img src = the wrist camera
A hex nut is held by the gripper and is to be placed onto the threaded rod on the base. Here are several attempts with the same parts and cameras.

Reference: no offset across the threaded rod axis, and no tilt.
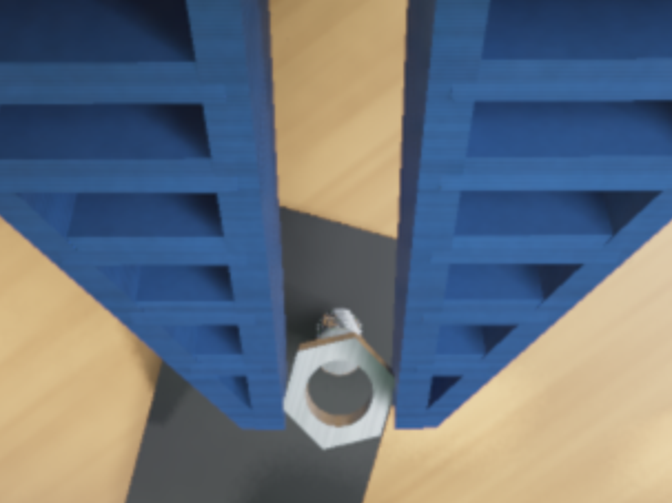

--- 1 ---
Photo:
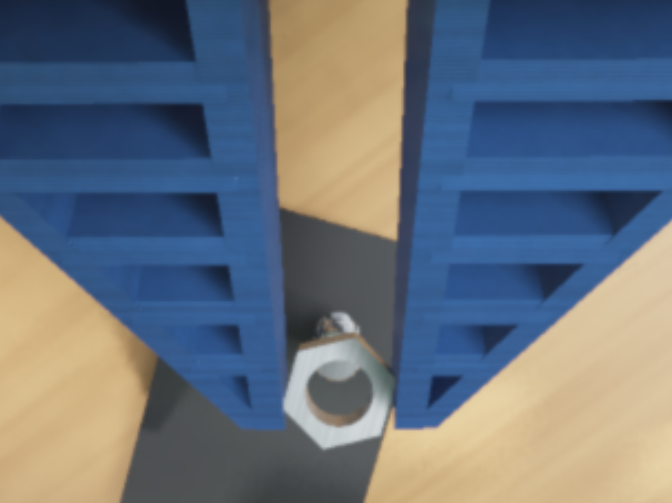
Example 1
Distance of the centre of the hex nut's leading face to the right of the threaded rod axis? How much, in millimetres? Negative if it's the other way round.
+0.2
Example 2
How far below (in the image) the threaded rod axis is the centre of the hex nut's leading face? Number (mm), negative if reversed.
+0.1
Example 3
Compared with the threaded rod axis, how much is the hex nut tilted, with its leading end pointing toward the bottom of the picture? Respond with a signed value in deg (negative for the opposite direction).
0
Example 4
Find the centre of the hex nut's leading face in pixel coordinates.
[339, 383]

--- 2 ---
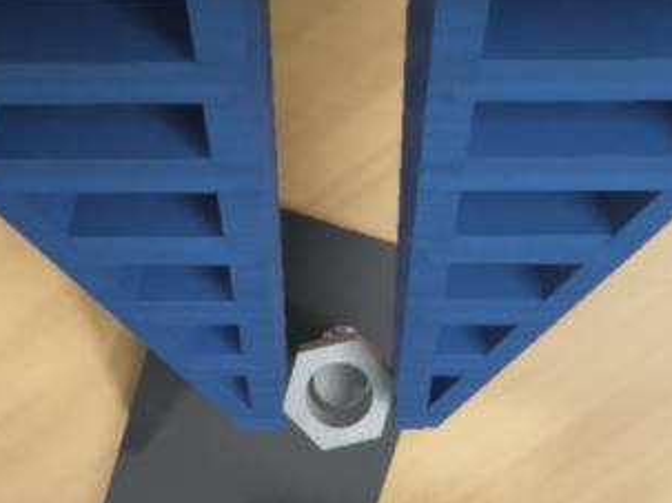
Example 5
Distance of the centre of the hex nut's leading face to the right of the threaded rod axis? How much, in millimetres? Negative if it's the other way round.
-0.2
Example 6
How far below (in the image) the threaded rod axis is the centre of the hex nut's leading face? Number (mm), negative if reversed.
-0.1
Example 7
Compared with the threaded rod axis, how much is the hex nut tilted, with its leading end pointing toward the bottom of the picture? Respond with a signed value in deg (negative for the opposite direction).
-2
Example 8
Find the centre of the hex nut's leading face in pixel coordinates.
[339, 383]

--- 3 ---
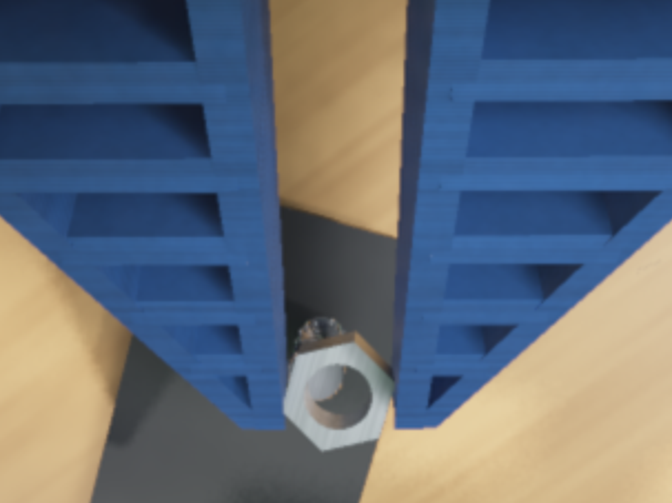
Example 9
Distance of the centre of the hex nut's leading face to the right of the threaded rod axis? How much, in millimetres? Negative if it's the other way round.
+2.6
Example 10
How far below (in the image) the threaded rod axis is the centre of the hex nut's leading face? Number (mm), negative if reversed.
+0.2
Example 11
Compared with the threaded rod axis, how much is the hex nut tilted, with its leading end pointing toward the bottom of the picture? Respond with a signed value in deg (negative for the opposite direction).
-2
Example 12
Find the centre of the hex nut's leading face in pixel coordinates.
[340, 383]

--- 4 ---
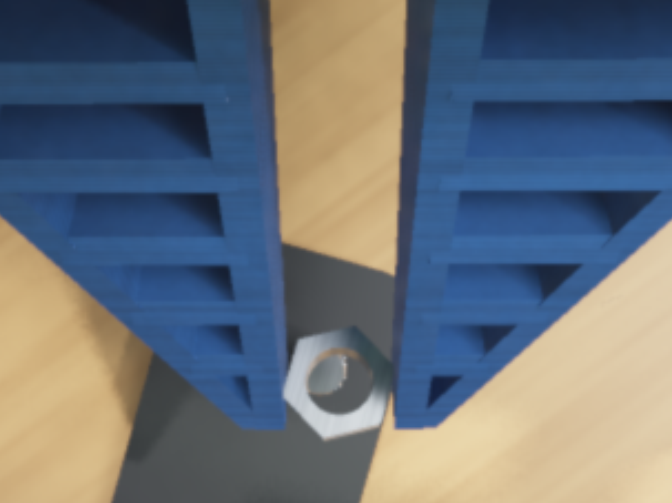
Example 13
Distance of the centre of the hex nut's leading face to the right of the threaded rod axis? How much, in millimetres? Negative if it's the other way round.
+2.2
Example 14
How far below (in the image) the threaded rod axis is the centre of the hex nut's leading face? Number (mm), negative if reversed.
+0.8
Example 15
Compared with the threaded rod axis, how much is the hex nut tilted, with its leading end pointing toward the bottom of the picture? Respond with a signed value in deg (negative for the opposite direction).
+10
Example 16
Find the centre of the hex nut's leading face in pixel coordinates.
[339, 387]

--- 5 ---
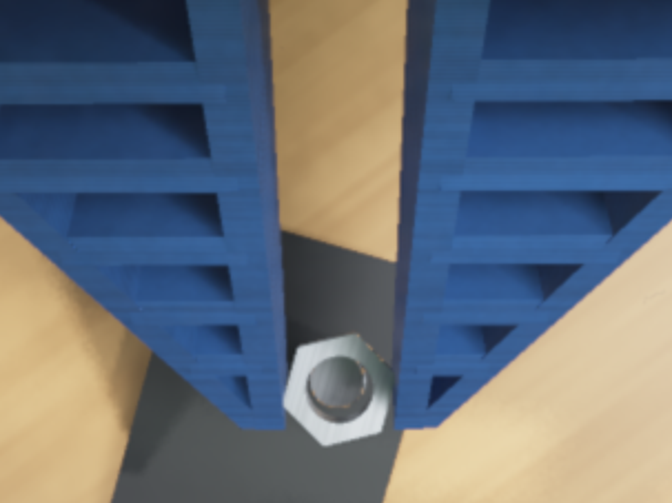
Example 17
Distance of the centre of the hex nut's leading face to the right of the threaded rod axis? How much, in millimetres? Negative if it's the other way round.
+0.2
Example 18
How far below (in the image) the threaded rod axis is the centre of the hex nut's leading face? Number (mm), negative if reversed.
0.0
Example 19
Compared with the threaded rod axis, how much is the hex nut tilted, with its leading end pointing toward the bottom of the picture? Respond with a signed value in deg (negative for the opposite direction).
0
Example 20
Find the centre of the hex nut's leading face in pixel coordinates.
[339, 384]

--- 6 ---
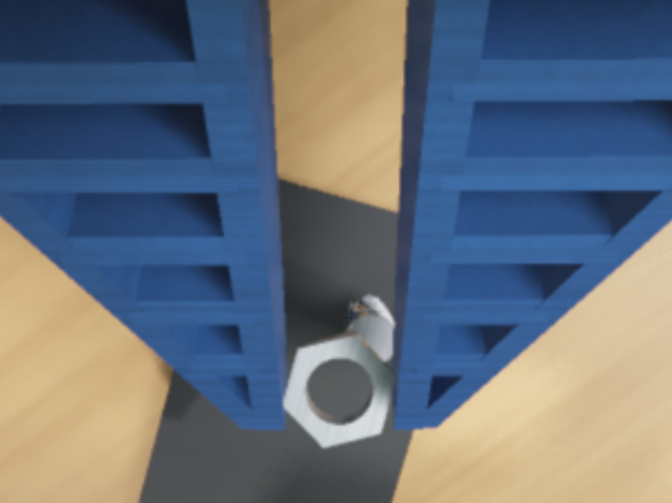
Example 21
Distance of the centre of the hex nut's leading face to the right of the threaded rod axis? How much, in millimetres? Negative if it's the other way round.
-3.6
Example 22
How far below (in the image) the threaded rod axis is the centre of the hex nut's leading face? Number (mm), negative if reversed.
+2.7
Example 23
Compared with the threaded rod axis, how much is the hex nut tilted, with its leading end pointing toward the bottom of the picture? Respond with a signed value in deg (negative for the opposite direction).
+3
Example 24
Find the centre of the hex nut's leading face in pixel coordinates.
[339, 384]

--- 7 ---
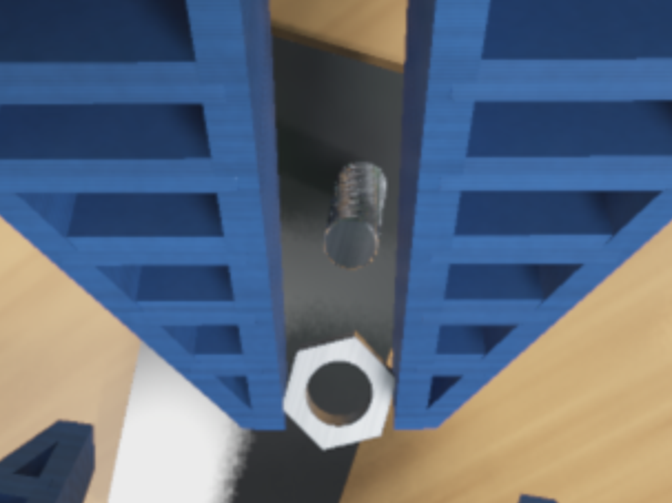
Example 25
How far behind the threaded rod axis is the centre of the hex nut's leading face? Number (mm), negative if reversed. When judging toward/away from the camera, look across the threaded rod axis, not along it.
+9.9
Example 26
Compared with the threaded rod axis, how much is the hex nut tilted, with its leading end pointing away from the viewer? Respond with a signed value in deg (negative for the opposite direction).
+20
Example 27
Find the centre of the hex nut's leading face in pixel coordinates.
[339, 383]
